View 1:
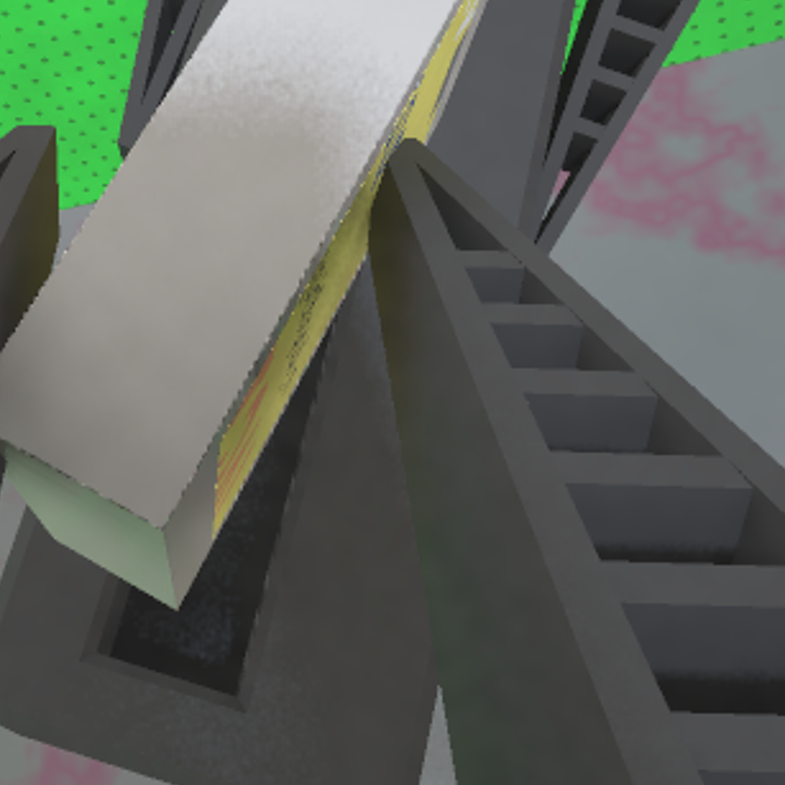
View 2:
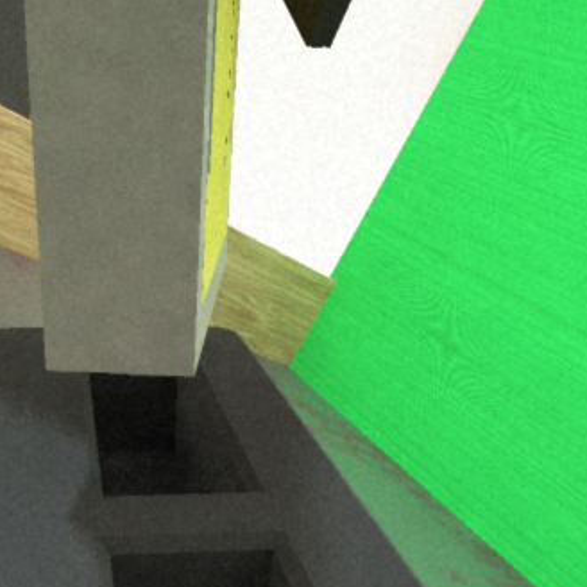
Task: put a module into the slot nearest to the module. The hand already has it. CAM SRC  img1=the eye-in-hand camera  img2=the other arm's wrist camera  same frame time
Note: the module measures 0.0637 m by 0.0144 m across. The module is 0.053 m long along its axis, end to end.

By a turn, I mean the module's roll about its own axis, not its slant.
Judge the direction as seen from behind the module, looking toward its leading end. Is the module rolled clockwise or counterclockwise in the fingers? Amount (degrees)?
27° clockwise
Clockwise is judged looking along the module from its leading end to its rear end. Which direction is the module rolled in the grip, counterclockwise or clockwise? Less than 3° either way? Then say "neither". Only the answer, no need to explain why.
Counterclockwise
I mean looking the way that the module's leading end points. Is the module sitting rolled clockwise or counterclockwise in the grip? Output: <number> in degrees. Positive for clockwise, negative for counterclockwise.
27
